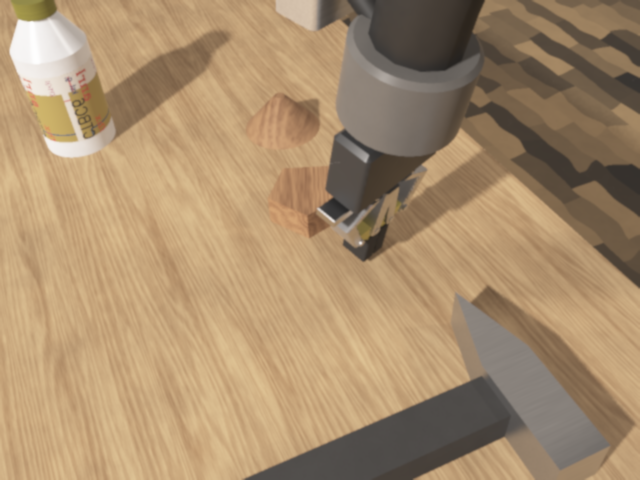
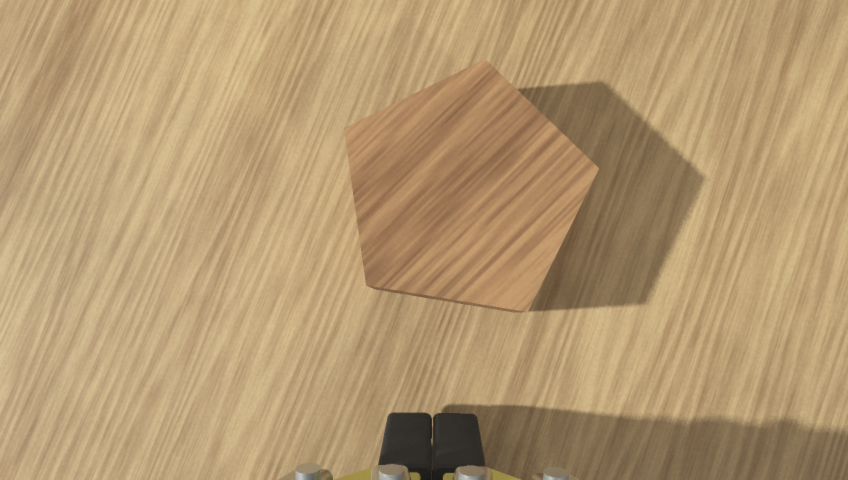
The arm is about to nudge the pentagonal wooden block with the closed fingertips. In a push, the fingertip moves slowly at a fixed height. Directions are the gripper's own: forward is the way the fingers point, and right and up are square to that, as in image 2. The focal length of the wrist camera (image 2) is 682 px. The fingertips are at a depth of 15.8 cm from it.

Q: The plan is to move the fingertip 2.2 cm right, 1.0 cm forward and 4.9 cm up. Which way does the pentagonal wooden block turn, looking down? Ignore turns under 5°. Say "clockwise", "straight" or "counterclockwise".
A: counterclockwise

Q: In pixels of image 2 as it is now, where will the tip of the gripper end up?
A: (525, 241)

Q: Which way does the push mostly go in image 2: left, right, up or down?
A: up

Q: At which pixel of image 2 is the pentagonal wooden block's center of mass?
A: (462, 198)
